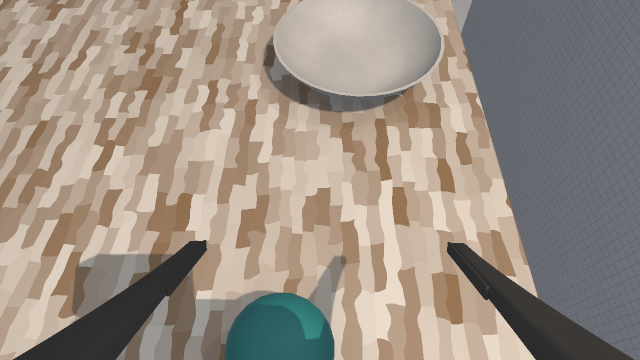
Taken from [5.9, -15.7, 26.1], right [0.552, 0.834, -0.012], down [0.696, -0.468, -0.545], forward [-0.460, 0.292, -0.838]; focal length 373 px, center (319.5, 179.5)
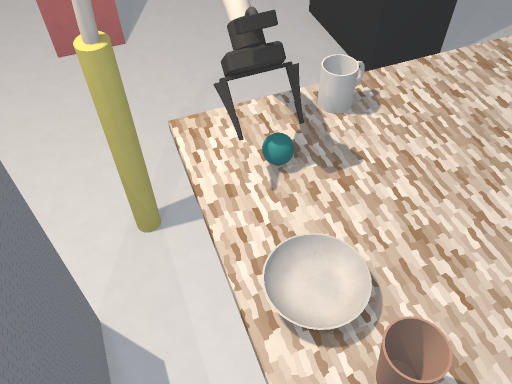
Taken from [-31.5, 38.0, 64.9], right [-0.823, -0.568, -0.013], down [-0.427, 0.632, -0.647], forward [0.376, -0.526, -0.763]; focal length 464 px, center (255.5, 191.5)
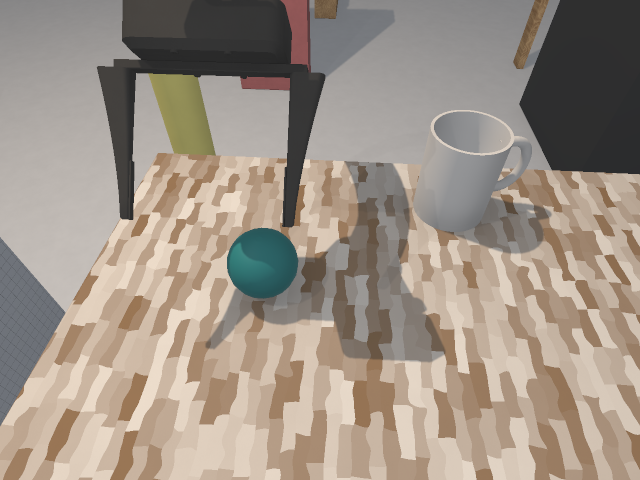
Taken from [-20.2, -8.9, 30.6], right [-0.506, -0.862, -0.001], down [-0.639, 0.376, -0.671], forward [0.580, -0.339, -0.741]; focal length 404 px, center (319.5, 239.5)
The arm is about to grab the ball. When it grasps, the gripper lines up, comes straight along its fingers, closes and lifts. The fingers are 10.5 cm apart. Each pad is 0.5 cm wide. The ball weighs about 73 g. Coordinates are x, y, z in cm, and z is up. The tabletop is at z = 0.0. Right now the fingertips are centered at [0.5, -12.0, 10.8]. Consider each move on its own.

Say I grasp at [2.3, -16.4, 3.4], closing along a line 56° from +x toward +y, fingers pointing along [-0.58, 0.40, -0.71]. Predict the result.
It's held firmly, and lifts cleanly.

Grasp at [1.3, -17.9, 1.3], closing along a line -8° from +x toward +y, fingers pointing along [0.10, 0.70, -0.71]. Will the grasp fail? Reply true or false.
true

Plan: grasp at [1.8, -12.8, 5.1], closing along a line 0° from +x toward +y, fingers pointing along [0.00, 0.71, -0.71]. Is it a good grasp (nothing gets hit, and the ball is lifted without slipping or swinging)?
No

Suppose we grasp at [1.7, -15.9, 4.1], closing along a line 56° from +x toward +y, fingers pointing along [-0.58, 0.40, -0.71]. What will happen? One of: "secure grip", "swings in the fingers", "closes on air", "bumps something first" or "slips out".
secure grip

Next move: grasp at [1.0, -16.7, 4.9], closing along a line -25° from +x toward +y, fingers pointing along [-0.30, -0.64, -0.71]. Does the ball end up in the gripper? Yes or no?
No

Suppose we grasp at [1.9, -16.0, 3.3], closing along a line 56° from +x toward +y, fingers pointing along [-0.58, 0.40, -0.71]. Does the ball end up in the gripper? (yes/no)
yes

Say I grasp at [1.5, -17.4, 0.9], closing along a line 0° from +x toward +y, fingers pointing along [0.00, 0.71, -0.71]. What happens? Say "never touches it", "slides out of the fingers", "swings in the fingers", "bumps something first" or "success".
slides out of the fingers

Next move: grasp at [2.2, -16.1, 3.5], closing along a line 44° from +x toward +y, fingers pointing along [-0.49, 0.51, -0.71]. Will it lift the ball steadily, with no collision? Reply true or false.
true

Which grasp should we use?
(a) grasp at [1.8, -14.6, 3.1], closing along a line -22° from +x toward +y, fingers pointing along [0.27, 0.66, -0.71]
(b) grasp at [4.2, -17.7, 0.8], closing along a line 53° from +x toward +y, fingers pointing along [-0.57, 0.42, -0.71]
(a)
